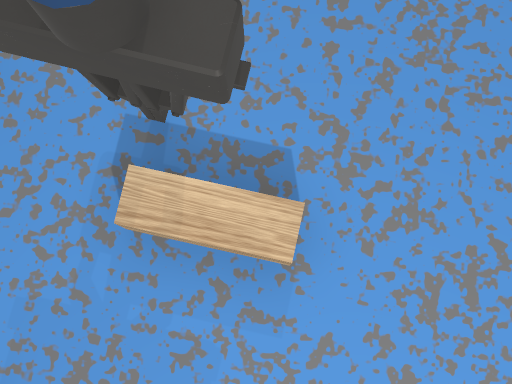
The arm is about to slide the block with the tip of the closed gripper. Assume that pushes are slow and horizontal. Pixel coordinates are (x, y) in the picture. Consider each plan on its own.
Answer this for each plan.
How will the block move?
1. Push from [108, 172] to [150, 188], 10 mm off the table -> It slides along with almost no turn.
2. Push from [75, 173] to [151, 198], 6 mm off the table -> It slides along with almost no turn.
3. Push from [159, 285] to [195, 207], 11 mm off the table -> It slides, and turns clockwise by about 15° (seen from above).
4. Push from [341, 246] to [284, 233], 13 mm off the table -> It slides along with almost no turn.
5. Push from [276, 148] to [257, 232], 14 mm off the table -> It slides, and turns clockwise by about 25° (seen from above).
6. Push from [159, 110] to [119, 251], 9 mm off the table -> It slides, and turns counterclockwise by about 45° (seen from above).
